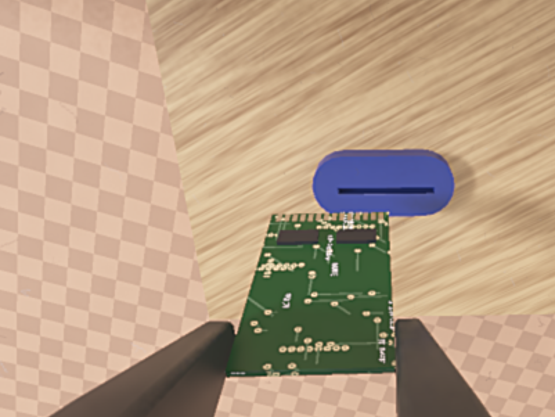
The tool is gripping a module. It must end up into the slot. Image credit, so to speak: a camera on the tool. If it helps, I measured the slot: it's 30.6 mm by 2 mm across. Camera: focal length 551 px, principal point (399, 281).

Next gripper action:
Swing the module's back end 8° toward the camera, pivoting on its tip. Move the module 0.0151 m right and 0.0033 m away from the camera. Then guide it straight in.
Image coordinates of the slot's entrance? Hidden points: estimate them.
(386, 191)
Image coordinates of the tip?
(330, 215)
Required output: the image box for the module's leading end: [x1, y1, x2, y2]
[272, 211, 388, 219]
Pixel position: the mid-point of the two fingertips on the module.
(315, 331)
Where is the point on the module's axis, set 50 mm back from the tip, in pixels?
(314, 347)
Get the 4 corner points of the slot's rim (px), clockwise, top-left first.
(337, 188), (434, 187), (434, 193), (338, 194)
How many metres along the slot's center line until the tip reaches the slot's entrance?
0.0330 m
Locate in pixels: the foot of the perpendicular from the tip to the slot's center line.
(386, 233)
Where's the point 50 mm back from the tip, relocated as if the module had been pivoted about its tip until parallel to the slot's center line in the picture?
(307, 318)
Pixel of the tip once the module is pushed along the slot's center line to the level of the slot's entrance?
(339, 175)
